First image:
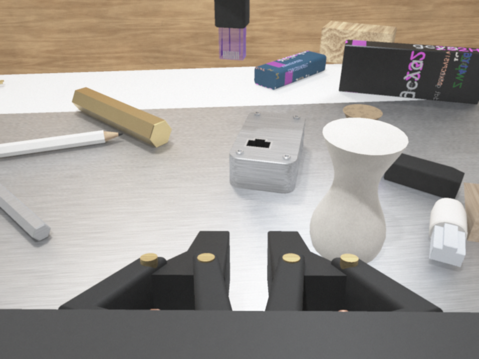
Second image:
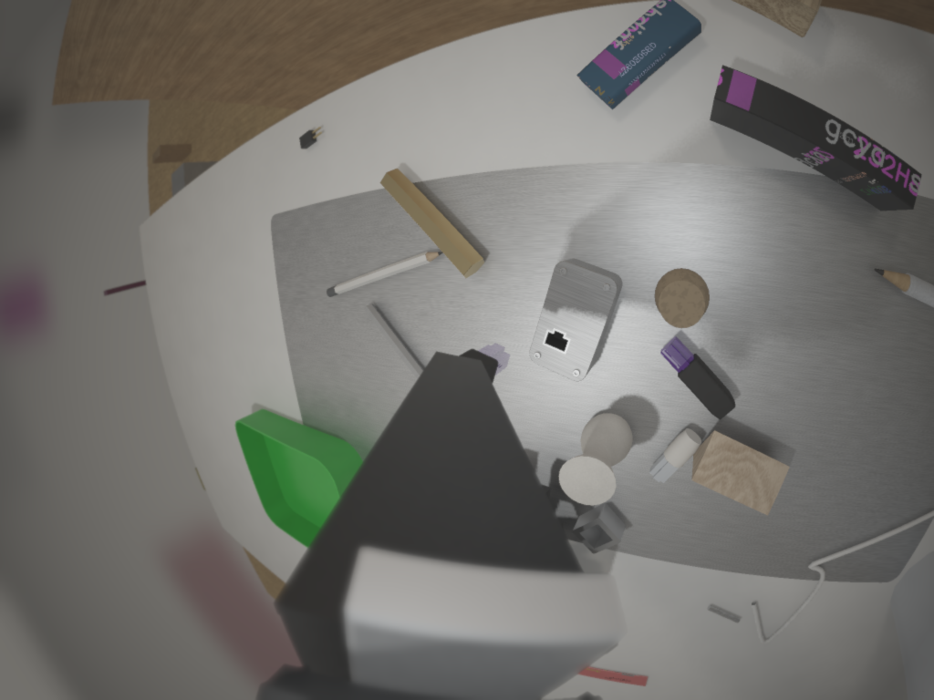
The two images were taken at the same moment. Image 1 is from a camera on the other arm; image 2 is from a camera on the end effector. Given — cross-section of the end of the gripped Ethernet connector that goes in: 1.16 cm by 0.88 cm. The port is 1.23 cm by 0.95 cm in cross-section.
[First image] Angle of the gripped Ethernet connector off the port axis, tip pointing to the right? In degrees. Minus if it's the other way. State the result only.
0
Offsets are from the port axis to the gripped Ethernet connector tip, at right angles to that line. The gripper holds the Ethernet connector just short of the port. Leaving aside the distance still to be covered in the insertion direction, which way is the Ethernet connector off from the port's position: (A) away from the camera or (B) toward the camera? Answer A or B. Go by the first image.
A
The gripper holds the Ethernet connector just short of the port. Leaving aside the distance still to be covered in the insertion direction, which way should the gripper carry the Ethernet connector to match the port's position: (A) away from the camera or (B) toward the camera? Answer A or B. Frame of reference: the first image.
B
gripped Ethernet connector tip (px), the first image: (232,57)
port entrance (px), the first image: (258,144)
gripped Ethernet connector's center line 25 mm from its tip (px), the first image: (232,2)
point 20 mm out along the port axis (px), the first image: (259,109)
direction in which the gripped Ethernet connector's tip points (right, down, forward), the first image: [0.00, 0.84, 0.54]
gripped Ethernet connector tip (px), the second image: (497,355)
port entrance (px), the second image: (556,341)
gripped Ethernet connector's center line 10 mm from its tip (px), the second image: (487,362)
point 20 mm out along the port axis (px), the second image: (543,352)
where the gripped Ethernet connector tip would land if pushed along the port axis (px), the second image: (533,331)
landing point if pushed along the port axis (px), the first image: (233,141)
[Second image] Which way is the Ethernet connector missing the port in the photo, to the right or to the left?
It's missing it to the left.
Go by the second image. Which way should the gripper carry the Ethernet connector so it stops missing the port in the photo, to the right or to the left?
It should carry it to the right.
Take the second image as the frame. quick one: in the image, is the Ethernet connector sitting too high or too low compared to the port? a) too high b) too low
a
